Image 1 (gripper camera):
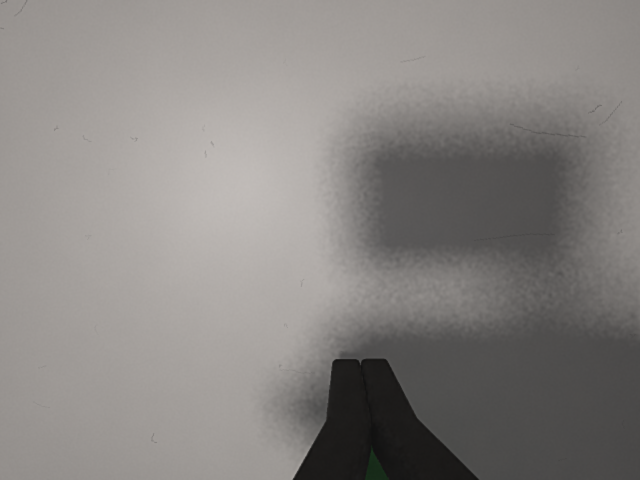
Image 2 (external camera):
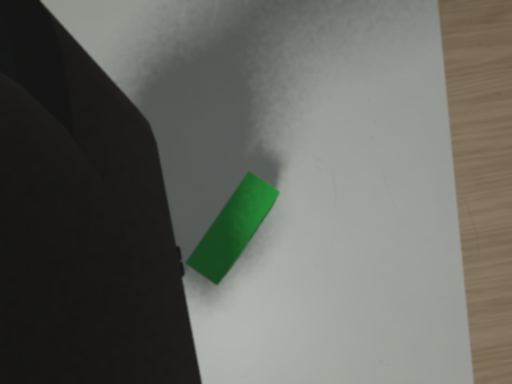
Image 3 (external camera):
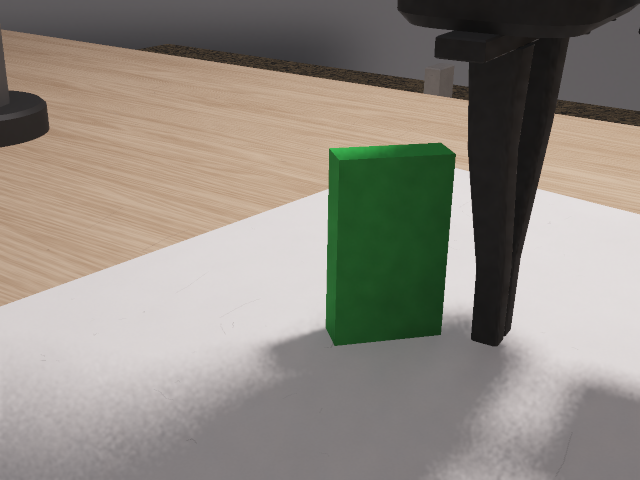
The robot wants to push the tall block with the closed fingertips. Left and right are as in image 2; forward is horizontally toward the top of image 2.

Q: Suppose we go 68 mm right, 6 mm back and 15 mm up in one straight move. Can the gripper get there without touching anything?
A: No.
